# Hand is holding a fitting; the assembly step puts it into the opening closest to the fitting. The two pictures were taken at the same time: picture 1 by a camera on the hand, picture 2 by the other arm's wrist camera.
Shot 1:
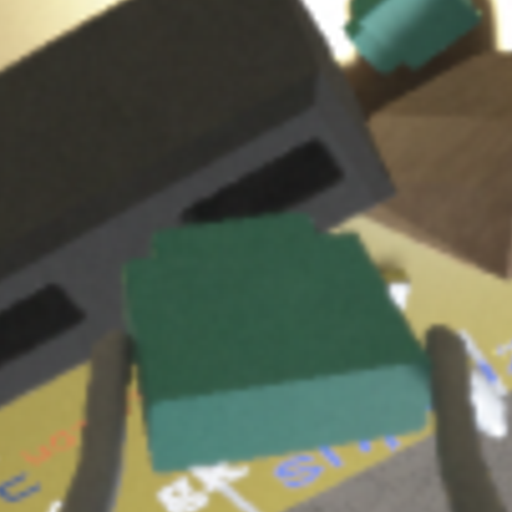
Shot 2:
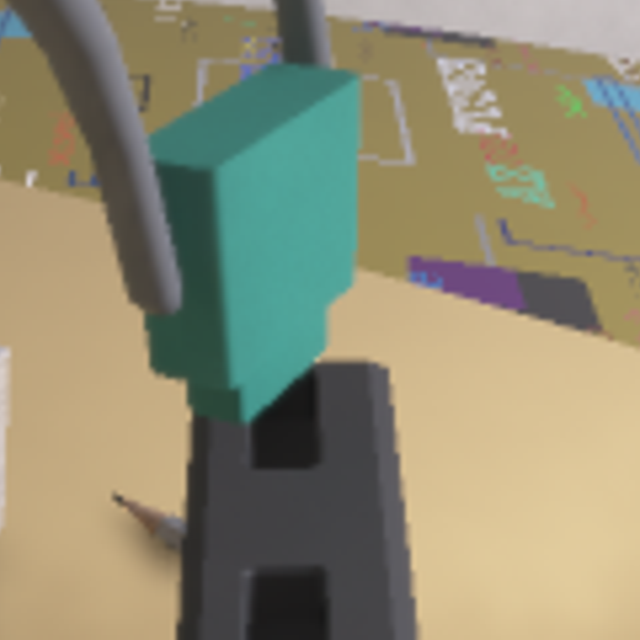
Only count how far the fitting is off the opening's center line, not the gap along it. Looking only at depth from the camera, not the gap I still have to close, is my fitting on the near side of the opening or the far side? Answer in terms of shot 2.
It's on the near side.

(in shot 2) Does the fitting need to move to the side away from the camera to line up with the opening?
Yes

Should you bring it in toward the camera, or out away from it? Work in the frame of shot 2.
Out away from it

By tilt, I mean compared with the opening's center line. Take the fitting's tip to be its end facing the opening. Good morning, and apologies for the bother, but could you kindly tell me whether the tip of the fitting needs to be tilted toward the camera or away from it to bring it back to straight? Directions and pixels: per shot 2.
Away

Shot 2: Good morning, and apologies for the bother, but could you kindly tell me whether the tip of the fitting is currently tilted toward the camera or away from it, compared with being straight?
Toward

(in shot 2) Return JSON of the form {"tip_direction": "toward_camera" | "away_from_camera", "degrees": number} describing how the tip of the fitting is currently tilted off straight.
{"tip_direction": "toward_camera", "degrees": 2}

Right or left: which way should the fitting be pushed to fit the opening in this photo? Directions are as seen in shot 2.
It should be pushed to the right.

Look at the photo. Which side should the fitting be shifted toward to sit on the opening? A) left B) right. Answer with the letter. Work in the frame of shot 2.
B

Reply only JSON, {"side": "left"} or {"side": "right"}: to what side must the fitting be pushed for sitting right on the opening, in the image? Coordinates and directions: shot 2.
{"side": "right"}

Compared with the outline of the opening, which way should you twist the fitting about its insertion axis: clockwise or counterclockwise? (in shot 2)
Twist it counterclockwise.
